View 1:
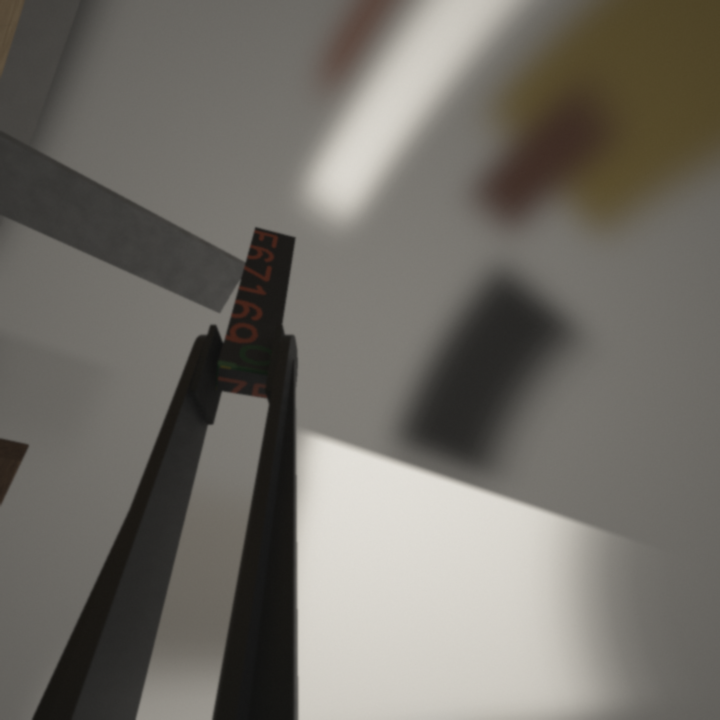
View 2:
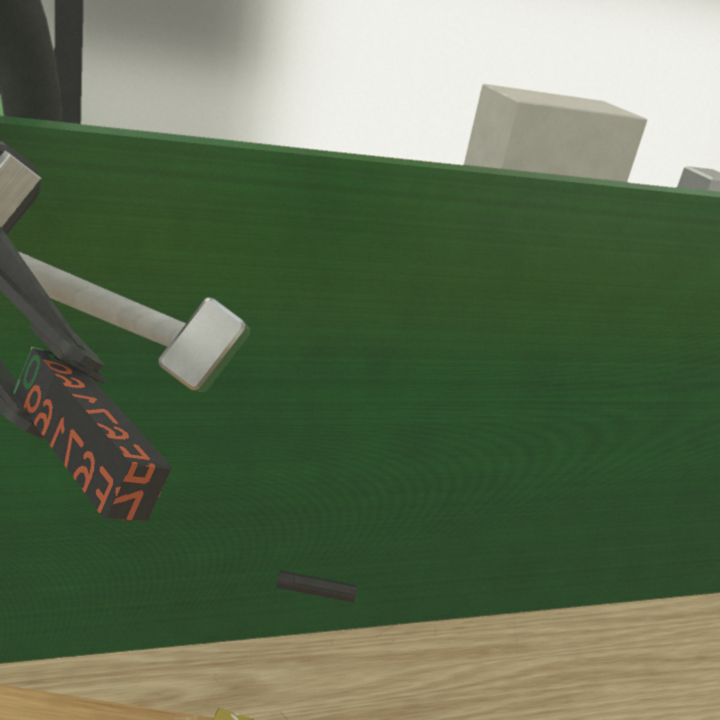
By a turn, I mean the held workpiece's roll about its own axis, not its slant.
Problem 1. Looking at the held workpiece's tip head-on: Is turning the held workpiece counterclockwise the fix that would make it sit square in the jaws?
no

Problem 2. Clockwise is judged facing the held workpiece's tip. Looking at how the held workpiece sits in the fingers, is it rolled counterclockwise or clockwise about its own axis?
counterclockwise

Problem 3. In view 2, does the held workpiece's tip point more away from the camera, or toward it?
toward

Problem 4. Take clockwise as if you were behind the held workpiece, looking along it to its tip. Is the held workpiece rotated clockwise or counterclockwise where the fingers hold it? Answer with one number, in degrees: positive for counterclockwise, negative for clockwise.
-17

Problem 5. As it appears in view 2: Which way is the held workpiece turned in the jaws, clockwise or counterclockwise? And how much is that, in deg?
17 degrees counterclockwise
